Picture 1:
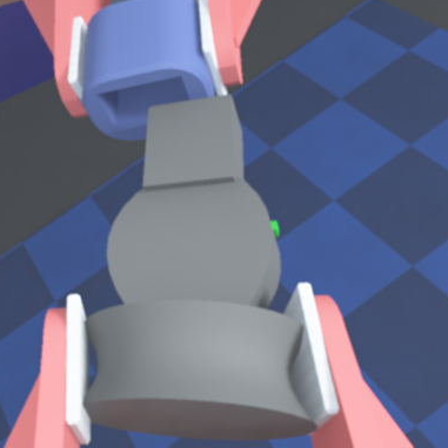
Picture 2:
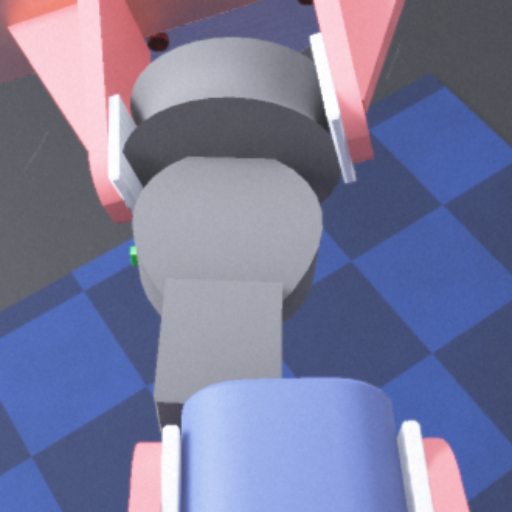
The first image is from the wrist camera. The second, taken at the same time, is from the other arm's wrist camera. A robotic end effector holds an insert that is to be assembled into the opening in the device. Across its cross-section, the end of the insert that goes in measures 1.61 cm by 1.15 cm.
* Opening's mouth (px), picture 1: (147, 104)
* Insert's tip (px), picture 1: (196, 117)
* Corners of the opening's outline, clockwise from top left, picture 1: (96, 94), (181, 75), (195, 115), (117, 130)
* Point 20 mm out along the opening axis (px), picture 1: (147, 191)
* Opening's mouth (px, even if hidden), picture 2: (284, 410)
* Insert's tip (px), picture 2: (217, 421)
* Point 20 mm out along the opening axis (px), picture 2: (275, 276)
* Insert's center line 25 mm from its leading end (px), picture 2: (225, 265)
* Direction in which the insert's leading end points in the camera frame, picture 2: [-0.07, 0.84, -0.54]
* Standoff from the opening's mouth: 0.9 mm
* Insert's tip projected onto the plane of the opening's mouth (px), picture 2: (217, 428)
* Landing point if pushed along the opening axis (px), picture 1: (195, 113)

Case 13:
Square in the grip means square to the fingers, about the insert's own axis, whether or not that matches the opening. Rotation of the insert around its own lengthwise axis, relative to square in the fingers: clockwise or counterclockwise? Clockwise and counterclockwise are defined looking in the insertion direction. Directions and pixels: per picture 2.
Counterclockwise

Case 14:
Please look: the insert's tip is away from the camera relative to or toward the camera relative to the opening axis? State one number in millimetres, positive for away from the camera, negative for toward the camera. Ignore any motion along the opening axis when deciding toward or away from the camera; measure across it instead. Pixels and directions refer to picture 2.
5.3

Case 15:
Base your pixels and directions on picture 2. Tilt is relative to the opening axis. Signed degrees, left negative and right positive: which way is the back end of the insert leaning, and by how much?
+3.8°

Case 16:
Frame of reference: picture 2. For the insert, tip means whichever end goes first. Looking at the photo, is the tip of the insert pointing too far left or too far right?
It's pointing too far left.

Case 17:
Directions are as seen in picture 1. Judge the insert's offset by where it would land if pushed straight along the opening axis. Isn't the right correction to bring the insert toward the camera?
Yes

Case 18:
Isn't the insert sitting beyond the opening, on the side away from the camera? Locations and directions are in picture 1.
Yes

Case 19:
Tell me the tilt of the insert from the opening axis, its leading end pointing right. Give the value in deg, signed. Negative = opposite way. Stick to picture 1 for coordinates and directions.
3.7

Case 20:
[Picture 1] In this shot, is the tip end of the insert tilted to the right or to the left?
It's tilted to the right.
